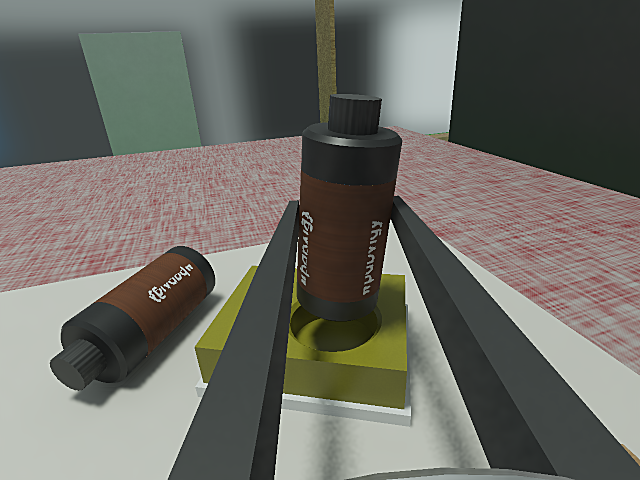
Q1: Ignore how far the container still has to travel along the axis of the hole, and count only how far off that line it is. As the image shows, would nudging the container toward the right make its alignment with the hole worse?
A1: Yes

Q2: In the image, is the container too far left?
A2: No

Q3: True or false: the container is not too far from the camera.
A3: False

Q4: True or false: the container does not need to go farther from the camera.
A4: True

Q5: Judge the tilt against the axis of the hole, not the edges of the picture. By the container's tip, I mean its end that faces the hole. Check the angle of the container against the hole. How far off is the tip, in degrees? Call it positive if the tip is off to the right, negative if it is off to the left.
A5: -6°

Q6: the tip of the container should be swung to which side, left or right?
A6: right
